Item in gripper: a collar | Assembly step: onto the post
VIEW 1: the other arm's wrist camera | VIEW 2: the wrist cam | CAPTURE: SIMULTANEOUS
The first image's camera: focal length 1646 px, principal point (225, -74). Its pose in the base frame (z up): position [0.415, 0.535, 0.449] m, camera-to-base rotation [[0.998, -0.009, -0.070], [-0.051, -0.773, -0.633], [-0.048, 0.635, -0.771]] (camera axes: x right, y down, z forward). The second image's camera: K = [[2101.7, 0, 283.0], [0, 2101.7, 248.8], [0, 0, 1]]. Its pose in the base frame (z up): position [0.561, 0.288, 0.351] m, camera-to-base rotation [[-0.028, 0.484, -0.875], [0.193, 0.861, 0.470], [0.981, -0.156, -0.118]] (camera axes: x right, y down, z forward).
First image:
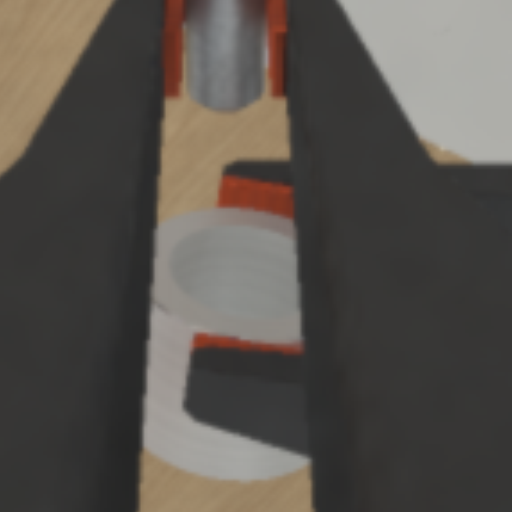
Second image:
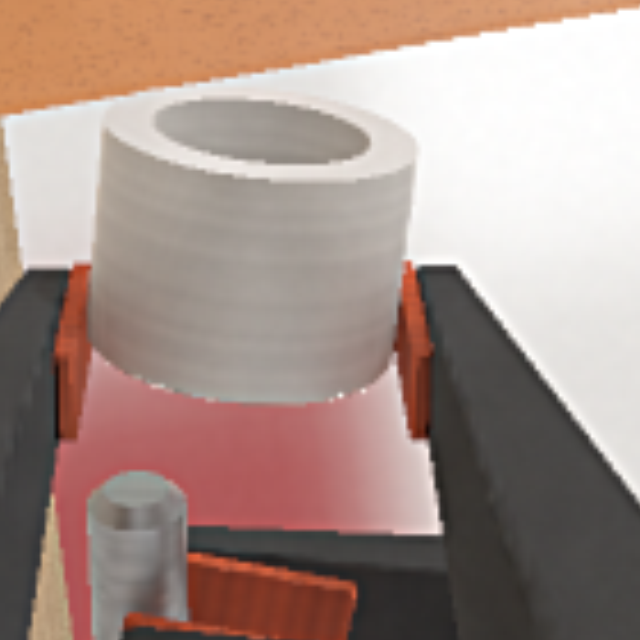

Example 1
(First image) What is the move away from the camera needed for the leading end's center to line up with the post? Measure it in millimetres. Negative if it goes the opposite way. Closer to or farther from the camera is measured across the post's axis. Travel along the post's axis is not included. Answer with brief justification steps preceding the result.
The first image: leading end at (247, 270), post at (225, 98)
The second image: leading end at (238, 342), post at (136, 488)
Let g be the gap along the axis, d the offset away from the first image's camera, and s the offset to the right in the first image
s ≈ 2.7 mm
In the first image it looks 20.1 mm out along the axis: 0.83 g - 0.56 d = 20.1
In the second image it looks 9.4 mm across the axis (right is positive): -0.99 d - 0.16 s = 9.4
Solving: g = 17.5 mm, d = -9.9 mm
Answer: 9.9
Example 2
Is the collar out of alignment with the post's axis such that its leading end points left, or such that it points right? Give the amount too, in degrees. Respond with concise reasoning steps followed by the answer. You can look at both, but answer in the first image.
Leading end at (247, 270)
10 mm back along its center line: (236, 339)
If it were straight, that would be at (247, 334)
The difference has a component of 10.7 px left
At about 8.29 px/mm, that's 10.7 / 8.29 = 1.3 mm
Its rear end leans asin(1.3 / 10) = 7° that way, so its leading end points right
Answer: 7° right
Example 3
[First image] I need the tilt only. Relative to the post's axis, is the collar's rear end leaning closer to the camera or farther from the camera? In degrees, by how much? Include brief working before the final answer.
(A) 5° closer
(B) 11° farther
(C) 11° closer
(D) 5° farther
Leading end at (247, 270)
10 mm back along its center line: (236, 339)
If it were straight, that would be at (247, 334)
The difference has a component of 5.4 px closer to the camera
At about 5.73 px/mm, that's 5.4 / 5.73 = 0.9 mm
Its rear end leans asin(0.9 / 10) = 5° that way, so its leading end points farther from the camera
Answer: A
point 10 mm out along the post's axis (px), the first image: (225, 167)
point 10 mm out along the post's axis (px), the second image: (133, 396)
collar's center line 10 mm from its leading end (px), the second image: (250, 235)
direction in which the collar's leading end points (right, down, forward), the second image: [-0.11, 0.94, 0.33]
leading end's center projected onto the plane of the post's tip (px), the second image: (239, 509)
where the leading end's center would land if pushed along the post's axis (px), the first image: (248, 148)
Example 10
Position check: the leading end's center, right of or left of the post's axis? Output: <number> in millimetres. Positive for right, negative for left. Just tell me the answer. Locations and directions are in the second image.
9.6
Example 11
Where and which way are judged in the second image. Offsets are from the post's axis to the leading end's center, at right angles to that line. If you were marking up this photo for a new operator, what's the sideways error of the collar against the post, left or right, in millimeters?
Right, 9.6 mm
